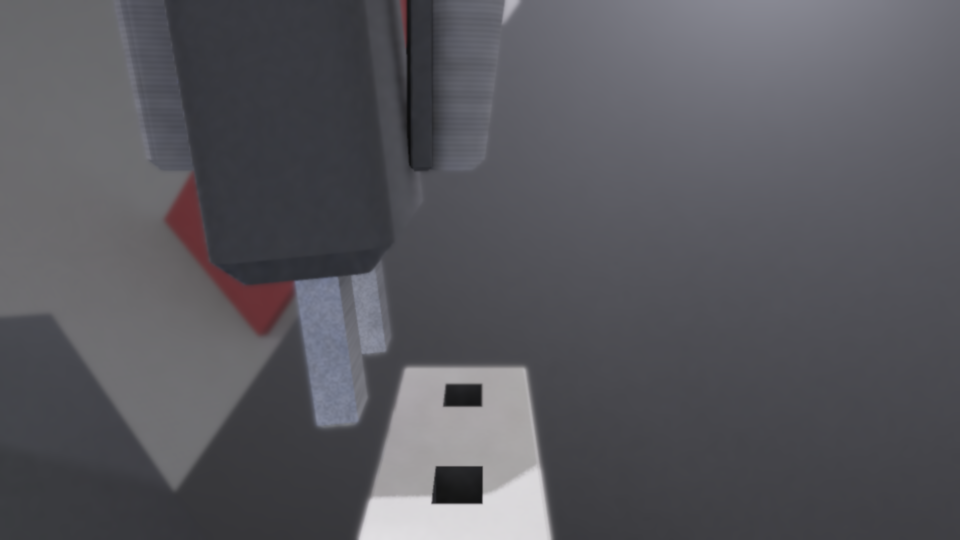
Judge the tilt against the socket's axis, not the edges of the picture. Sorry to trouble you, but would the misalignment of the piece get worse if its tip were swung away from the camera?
No
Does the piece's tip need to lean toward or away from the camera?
It needs to lean away from the camera.
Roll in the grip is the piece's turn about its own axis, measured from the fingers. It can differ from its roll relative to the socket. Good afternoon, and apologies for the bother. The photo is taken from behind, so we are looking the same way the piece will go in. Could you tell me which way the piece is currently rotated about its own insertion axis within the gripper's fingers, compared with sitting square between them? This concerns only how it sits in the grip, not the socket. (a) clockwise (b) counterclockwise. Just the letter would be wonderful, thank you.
a
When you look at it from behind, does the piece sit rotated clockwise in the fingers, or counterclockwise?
clockwise
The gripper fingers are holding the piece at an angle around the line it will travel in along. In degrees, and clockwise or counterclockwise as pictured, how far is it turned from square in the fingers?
10 degrees, clockwise
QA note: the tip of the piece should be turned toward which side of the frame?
Left
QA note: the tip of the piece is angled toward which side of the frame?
Right
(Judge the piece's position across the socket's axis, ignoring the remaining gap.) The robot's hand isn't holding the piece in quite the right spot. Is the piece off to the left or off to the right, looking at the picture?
It's off to the left.
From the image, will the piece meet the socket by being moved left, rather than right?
No
